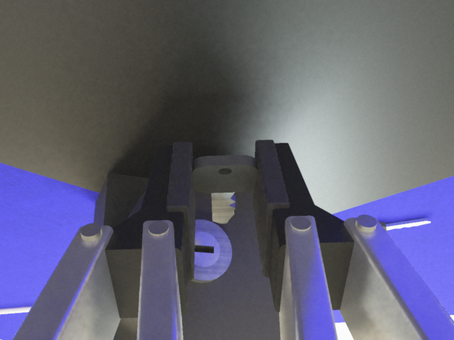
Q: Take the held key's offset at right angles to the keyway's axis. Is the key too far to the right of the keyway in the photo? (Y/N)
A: Y
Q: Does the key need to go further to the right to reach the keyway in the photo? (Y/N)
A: N
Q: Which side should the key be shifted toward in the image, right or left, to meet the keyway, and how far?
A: Left, 3 mm
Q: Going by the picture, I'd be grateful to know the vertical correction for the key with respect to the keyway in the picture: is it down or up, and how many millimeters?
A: Down, 7 mm
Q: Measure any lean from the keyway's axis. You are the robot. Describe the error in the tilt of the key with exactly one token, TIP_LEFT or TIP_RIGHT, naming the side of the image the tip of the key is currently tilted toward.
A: TIP_RIGHT
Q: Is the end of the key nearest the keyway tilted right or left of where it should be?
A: right
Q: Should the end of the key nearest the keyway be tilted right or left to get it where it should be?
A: left
